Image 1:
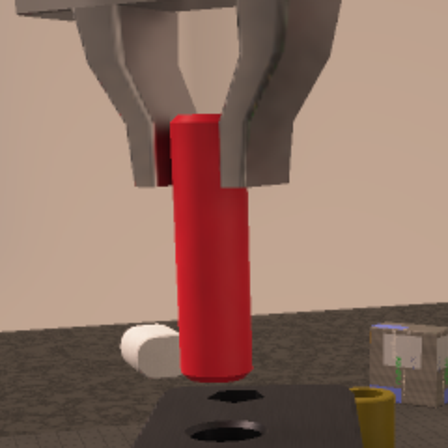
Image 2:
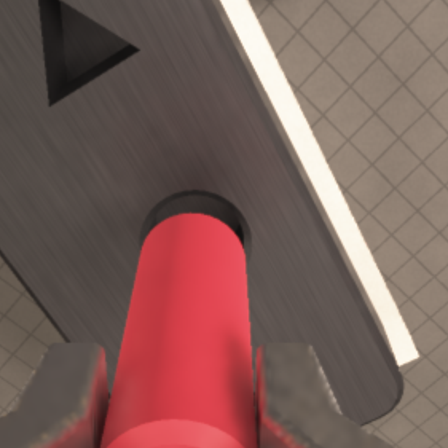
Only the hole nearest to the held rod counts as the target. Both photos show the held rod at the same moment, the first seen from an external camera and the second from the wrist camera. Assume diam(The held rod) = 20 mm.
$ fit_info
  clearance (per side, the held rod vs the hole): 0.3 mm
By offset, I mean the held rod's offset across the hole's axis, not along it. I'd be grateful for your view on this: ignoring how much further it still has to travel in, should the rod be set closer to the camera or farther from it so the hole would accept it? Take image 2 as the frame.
farther

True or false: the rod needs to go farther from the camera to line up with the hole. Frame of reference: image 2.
True
